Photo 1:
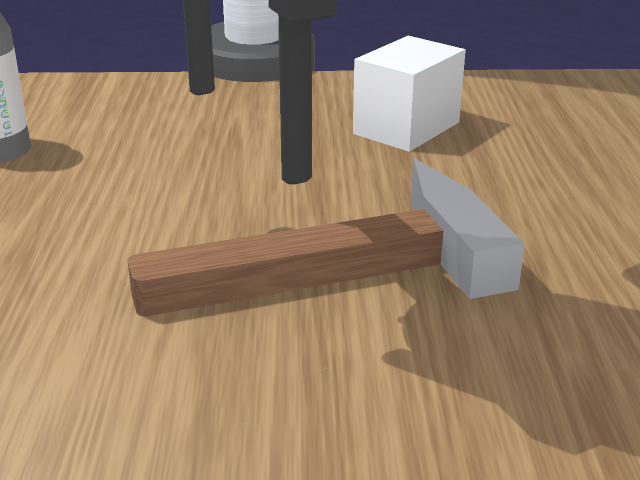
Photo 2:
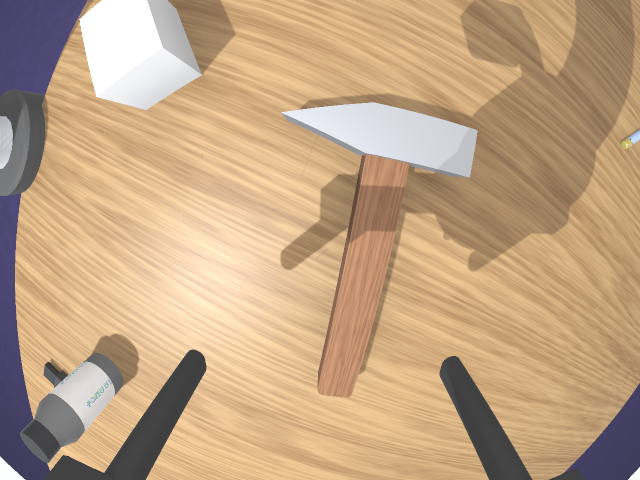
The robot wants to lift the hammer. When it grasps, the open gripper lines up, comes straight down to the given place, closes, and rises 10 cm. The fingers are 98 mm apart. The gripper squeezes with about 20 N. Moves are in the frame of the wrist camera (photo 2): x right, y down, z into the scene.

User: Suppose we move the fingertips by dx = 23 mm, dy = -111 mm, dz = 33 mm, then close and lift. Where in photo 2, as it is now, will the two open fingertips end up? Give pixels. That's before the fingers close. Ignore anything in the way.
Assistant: (271, 124) and (455, 132)

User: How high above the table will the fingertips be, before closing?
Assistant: 12 mm

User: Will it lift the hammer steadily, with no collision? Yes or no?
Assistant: No

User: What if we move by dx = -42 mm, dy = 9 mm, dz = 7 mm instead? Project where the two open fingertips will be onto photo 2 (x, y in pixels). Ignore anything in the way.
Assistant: (136, 363) and (338, 386)

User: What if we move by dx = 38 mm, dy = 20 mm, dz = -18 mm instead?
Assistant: (293, 431) and (524, 410)

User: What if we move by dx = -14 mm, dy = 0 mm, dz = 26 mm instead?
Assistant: (198, 340) and (393, 349)

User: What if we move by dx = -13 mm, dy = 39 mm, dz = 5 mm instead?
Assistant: (195, 426) and (400, 437)

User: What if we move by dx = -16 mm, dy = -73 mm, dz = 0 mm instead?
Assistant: (169, 189) and (409, 190)

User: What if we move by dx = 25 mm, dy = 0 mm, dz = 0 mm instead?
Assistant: (263, 365) and (488, 360)

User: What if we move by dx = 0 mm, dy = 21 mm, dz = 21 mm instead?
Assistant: (224, 383) and (420, 388)

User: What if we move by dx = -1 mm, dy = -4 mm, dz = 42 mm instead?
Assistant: (230, 326) and (410, 330)
